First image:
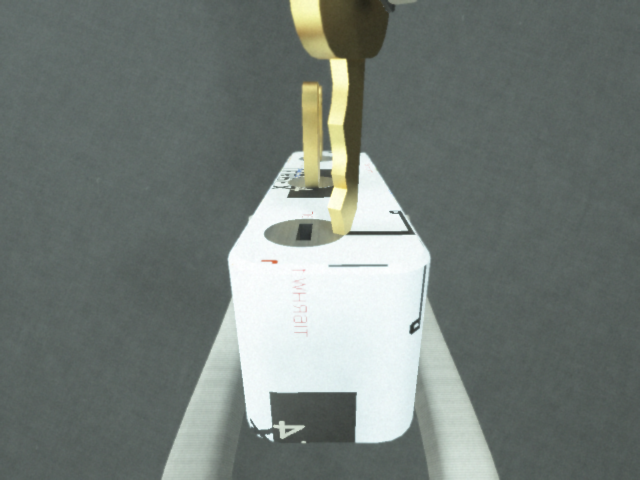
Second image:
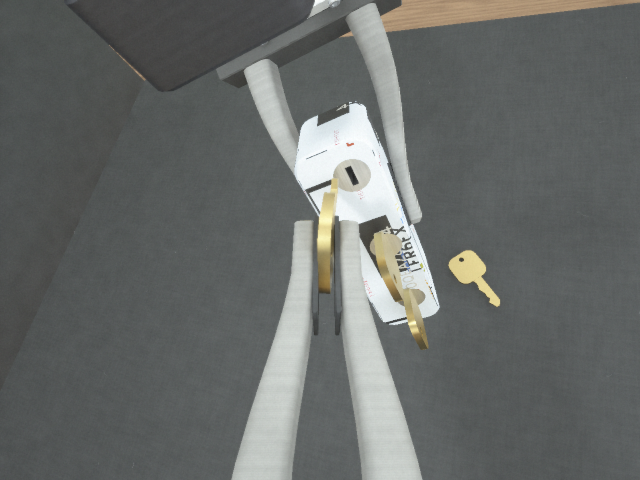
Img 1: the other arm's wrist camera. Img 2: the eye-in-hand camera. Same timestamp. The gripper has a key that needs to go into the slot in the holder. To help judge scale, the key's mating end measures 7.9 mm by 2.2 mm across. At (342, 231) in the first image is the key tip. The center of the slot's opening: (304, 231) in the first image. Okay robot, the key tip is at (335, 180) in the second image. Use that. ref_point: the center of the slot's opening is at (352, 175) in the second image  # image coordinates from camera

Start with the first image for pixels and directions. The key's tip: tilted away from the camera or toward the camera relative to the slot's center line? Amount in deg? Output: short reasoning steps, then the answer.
If it were straight, the key would be seen about 69° from end-on
It's seen about 63° from end-on
Its back end leans 69 - 63 = 6° toward the camera, so its tip points away from the camera
So: away, 6°
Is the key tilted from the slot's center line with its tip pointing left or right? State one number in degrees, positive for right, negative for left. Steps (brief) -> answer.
Tip at (342, 231)
30 mm back along its center line: (348, 25)
If it were straight, that would be at (344, 28)
The difference has a component of 3.3 px right
At about 7.44 px/mm, that's 3.3 / 7.44 = 0.4 mm
Its back end leans asin(0.4 / 30) = 1° that way, so its tip points left
So: -1
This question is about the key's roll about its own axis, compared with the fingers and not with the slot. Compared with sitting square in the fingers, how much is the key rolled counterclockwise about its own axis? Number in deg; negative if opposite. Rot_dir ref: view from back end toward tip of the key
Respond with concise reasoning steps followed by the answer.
Across its tip, its midline runs from (336, 230) to (348, 232)
Square in the fingers, that would run from (336, 230) to (348, 232)
So it's rolled about 0°
So: 0
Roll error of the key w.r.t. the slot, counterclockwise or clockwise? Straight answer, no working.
clockwise
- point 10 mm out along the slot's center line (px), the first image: (302, 173)
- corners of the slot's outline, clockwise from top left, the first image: (299, 223), (312, 223), (310, 240), (295, 240)
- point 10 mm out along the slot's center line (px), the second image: (353, 191)
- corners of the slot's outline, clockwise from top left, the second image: (344, 168), (350, 165), (359, 183), (353, 185)
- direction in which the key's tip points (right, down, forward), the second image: [0.07, -0.59, 0.80]
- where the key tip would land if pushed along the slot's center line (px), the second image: (335, 180)
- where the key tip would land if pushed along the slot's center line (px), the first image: (342, 233)
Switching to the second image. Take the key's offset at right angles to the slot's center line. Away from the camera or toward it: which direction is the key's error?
Away from the camera.
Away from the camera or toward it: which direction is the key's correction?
Toward the camera.
